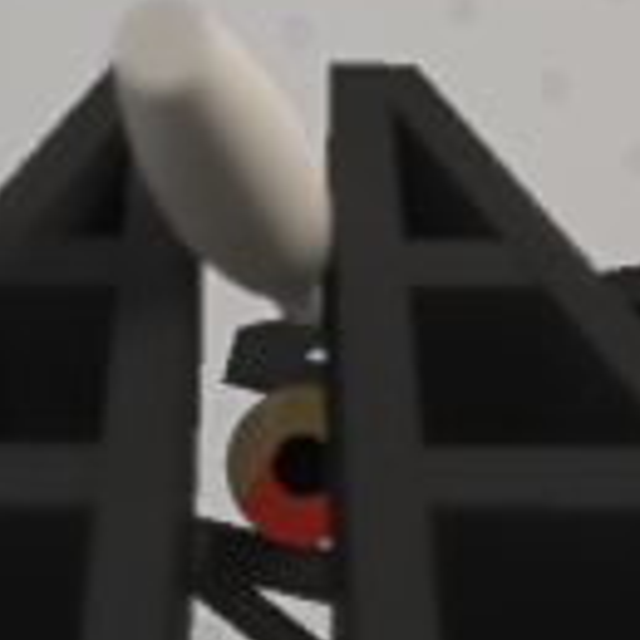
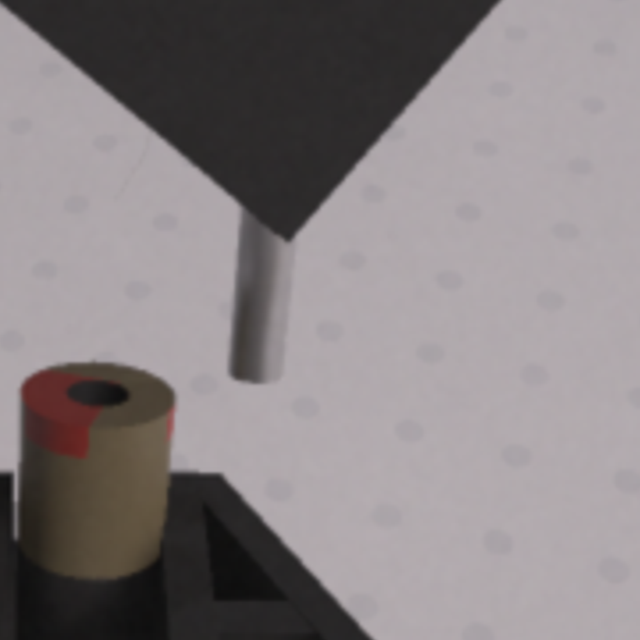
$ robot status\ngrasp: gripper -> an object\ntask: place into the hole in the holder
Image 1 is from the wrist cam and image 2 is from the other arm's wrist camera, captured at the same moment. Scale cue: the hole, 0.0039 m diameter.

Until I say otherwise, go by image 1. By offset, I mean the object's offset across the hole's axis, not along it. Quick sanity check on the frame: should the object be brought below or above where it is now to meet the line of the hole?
Below

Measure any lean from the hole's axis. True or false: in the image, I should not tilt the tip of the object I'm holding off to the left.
False
